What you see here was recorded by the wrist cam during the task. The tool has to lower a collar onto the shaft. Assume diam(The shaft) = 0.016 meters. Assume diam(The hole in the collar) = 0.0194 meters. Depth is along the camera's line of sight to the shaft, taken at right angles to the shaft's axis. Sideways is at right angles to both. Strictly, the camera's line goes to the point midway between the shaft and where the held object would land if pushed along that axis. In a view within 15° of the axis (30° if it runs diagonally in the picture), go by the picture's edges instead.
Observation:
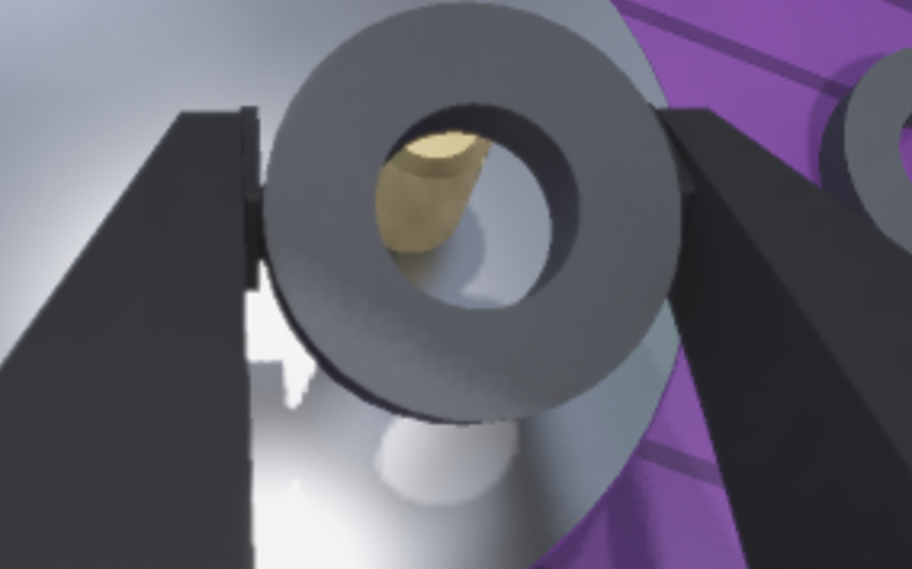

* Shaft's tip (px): (434, 112)
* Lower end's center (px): (457, 226)
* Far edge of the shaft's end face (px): (448, 71)
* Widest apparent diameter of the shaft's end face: 97 px
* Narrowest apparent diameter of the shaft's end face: 88 px
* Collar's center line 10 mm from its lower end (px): (477, 206)
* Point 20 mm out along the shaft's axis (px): (455, 37)
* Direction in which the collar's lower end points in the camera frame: [-0.02, 0.33, 0.95]
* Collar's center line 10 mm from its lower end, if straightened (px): (472, 192)
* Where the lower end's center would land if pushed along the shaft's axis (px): (434, 282)
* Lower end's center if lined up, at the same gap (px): (456, 34)
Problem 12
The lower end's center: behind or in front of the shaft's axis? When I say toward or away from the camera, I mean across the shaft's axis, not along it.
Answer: In front
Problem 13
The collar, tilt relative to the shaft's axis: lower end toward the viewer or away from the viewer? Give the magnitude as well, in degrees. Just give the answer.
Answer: Away, 6°
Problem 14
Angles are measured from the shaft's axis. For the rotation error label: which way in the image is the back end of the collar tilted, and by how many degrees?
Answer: Right, 5°
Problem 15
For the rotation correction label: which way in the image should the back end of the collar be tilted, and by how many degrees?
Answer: Left, 5°
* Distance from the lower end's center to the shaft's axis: 21.7 mm
